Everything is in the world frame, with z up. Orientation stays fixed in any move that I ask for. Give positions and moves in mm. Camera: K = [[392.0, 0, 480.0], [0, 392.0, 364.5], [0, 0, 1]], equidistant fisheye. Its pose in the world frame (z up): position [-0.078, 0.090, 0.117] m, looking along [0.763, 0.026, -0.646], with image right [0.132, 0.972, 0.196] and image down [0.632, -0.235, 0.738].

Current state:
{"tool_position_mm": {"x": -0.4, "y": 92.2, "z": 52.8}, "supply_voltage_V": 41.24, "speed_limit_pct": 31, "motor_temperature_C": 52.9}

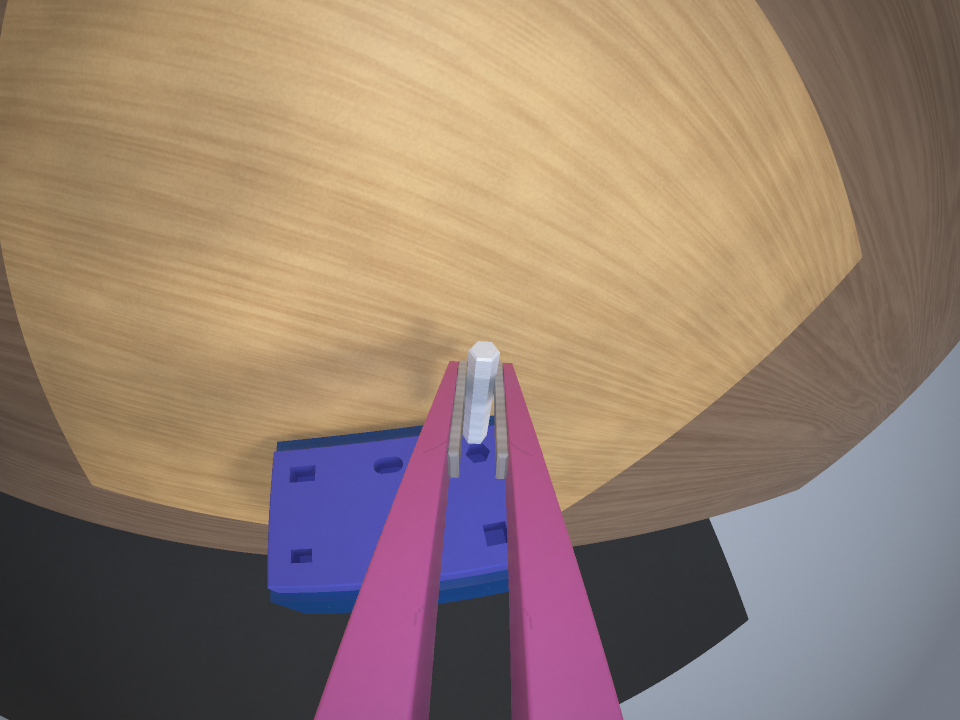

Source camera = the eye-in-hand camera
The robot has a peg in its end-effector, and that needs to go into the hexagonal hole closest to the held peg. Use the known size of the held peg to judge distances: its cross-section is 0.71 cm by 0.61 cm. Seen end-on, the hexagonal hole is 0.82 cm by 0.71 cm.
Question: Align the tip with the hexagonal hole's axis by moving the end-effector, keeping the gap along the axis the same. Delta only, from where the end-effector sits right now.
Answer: {"x": 0.4, "y": 2.1, "z": -2.9}

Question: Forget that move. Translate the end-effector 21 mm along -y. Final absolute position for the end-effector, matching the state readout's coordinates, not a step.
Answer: {"x": -0.4, "y": 71.2, "z": 52.8}
